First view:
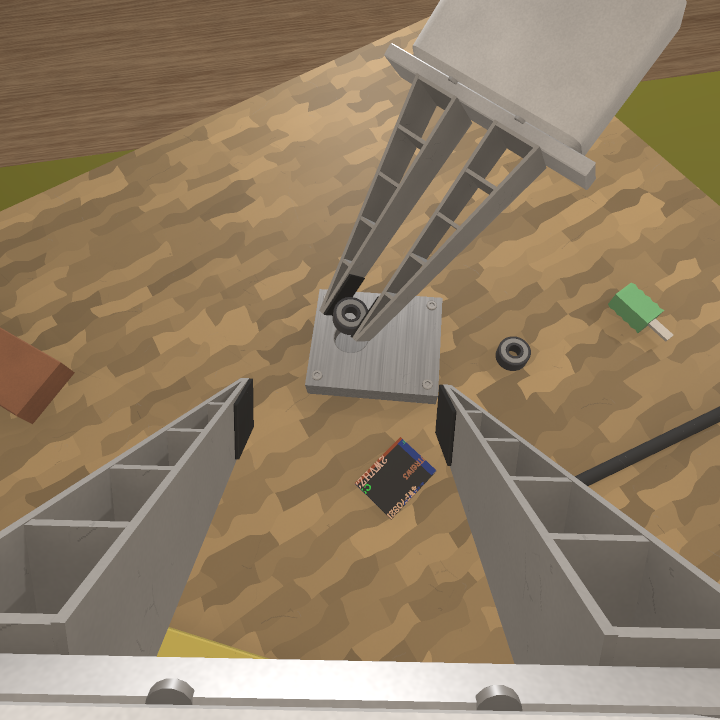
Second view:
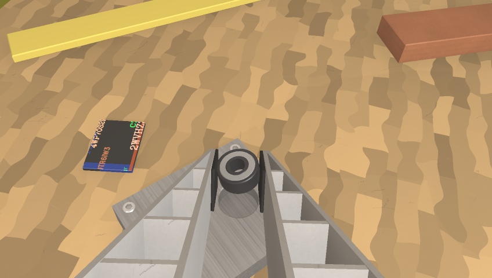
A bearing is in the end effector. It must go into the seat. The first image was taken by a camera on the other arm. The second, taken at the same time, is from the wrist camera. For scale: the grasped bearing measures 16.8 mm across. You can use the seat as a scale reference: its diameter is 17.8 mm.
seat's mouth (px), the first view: (351, 336)
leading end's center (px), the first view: (349, 318)
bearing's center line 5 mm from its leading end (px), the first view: (350, 315)
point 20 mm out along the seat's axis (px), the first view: (349, 318)
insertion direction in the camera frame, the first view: [0.03, 0.41, 0.91]
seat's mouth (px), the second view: (238, 199)
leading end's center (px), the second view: (240, 175)
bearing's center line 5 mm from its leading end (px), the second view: (238, 168)
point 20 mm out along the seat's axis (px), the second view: (239, 173)
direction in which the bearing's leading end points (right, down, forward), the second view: [0.14, 0.63, 0.76]
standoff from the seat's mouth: 1.87 cm
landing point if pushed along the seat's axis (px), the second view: (239, 200)
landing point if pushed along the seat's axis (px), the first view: (351, 336)
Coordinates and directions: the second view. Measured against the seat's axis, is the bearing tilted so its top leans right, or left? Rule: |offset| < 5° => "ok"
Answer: left
